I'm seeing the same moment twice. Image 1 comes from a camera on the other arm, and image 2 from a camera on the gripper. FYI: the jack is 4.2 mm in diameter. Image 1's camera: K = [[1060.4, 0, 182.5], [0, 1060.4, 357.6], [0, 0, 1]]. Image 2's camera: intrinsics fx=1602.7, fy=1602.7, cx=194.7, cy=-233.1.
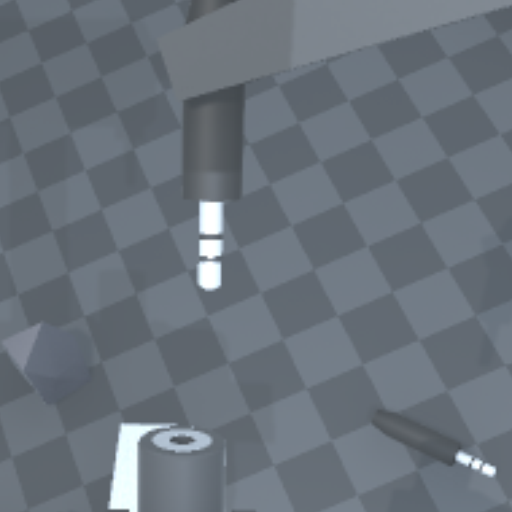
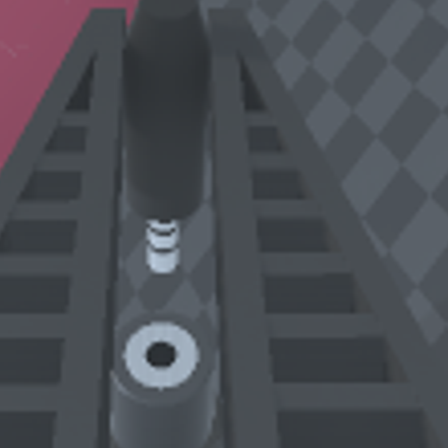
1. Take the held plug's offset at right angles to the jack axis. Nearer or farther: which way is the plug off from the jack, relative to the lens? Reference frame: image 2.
Nearer
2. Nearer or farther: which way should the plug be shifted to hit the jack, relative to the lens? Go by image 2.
Farther
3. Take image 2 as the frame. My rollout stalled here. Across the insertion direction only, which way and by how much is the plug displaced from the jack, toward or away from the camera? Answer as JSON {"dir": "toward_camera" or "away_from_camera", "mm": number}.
{"dir": "toward_camera", "mm": 4.0}
